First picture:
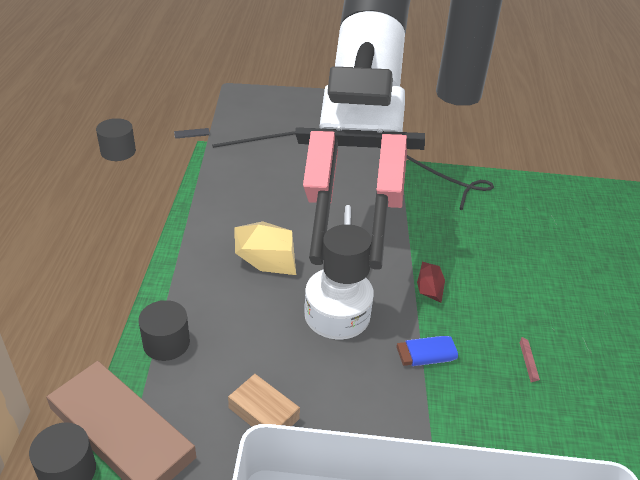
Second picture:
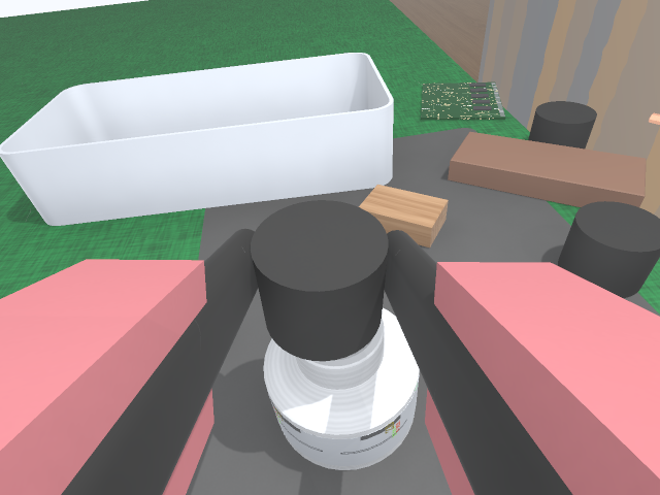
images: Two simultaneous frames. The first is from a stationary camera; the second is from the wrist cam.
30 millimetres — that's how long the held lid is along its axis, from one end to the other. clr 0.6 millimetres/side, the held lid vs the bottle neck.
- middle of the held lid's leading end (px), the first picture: (346, 268)
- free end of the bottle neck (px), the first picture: (341, 275)
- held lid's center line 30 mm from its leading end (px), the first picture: (347, 239)
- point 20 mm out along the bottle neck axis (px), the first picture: (343, 257)
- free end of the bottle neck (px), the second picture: (336, 326)
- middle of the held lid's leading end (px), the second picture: (323, 311)
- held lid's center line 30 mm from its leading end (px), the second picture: (319, 241)
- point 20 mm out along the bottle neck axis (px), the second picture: (331, 286)
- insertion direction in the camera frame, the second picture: [0.09, 0.75, 0.66]
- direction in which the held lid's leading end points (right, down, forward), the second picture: [0.03, 0.74, 0.67]
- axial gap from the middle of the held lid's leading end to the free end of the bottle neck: 9 mm
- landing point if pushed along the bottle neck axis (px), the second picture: (325, 328)
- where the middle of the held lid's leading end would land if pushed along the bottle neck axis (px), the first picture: (345, 276)
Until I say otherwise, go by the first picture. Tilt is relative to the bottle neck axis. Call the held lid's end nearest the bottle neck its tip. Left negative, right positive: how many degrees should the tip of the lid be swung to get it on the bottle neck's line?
-3°
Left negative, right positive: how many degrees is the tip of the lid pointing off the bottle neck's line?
3°
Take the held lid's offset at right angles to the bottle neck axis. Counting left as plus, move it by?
4 mm
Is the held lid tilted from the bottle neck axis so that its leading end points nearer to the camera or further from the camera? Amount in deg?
nearer, 1 deg
